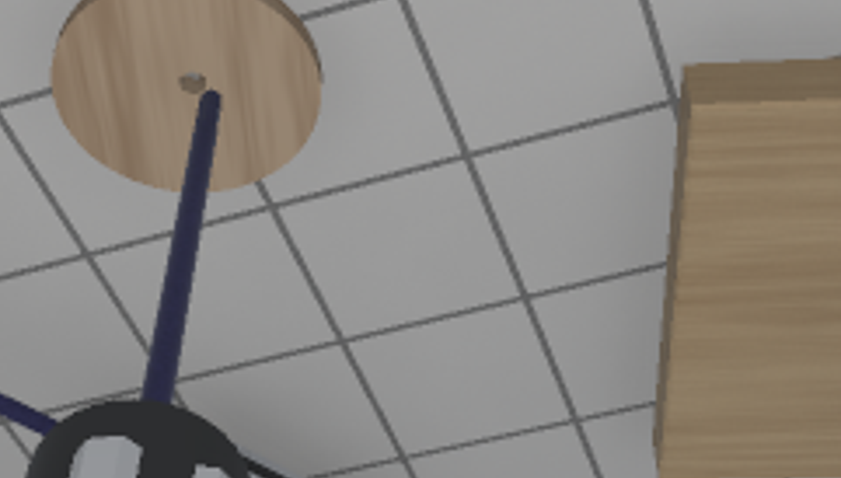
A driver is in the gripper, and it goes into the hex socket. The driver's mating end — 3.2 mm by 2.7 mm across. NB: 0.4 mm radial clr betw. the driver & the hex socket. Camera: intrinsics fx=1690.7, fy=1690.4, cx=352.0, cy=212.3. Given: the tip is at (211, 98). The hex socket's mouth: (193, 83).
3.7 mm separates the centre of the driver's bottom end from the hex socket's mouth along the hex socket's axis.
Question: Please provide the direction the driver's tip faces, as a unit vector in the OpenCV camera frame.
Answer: [0.00, -0.47, 0.88]
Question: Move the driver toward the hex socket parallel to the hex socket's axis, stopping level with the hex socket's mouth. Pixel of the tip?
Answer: (213, 82)
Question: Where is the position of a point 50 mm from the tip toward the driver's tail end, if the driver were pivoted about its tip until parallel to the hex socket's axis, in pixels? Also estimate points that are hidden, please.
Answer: (174, 375)
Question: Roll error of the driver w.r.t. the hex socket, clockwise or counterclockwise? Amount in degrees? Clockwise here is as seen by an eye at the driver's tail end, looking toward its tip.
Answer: Can't tell exactly from this view: probably between 17° clockwise and 27° counterclockwise. I'd look again from closer, or from another side.
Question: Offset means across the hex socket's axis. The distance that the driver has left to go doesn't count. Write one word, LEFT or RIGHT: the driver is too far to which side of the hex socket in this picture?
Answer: RIGHT
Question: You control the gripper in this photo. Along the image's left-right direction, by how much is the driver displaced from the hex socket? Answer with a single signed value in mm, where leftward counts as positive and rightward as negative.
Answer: -2.7 mm
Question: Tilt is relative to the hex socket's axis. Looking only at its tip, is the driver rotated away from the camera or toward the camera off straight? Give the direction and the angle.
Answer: Away from the camera, 14°
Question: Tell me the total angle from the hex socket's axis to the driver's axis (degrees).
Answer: 14°
